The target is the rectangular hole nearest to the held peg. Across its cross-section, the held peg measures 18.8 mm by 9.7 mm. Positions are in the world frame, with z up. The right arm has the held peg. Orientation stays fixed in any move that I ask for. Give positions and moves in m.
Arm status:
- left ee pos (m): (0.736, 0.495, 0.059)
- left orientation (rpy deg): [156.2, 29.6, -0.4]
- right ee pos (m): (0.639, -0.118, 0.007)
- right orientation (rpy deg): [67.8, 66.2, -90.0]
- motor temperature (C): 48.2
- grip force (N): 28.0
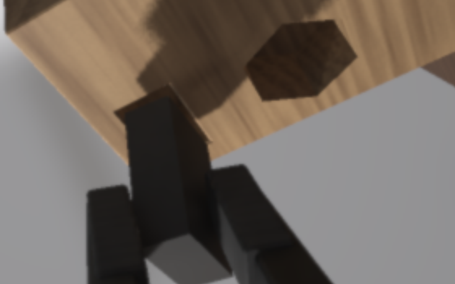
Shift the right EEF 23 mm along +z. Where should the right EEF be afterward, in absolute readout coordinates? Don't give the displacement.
(0.639, -0.118, 0.030)
